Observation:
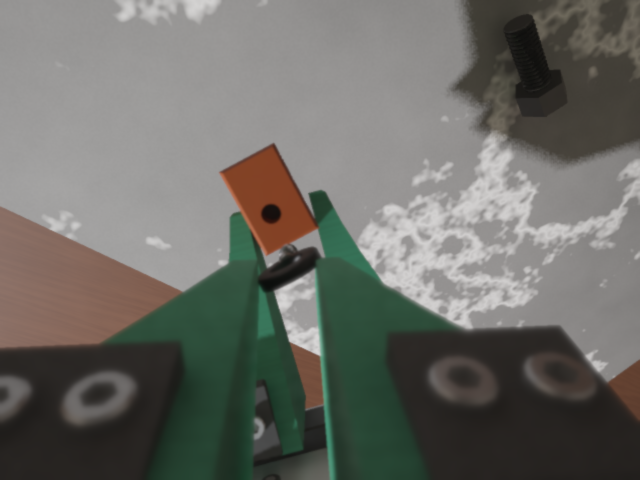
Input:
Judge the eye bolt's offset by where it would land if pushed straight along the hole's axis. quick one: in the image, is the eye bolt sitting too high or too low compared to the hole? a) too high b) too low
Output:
b

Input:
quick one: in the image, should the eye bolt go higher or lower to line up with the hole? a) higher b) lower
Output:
a

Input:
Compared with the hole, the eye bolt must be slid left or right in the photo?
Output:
Left

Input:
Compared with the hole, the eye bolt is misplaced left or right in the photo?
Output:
Right

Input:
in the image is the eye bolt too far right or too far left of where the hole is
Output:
too far right
